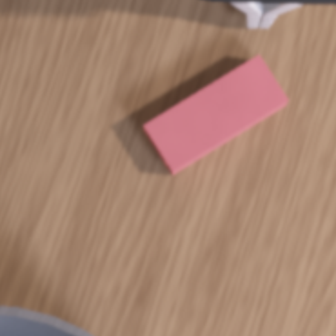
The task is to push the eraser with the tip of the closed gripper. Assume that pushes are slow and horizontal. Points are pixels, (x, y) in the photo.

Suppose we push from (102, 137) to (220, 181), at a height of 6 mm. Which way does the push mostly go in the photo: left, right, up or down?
right

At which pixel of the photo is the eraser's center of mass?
(215, 115)

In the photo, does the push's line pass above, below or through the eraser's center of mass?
Below it

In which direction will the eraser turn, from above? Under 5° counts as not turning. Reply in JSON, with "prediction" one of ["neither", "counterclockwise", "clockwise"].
{"prediction": "counterclockwise"}
